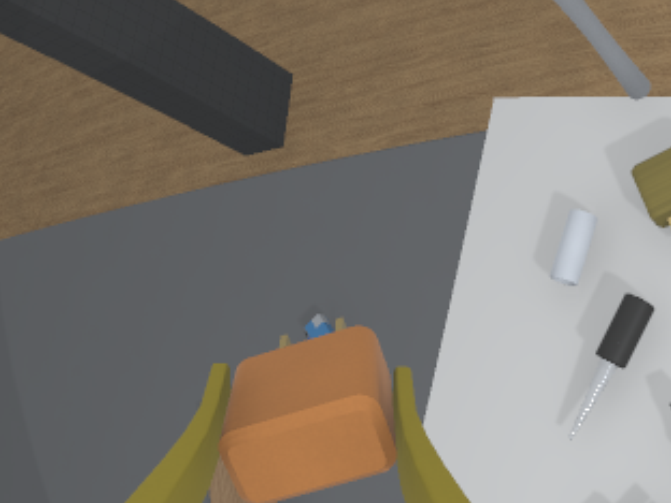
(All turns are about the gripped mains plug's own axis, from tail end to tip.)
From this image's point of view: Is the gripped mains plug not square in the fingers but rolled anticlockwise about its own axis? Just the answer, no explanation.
Yes
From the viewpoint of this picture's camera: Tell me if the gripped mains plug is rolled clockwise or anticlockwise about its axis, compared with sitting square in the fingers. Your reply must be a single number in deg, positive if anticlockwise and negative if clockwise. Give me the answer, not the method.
20
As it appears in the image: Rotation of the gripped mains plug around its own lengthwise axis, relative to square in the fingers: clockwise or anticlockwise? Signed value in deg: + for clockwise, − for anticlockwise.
-20
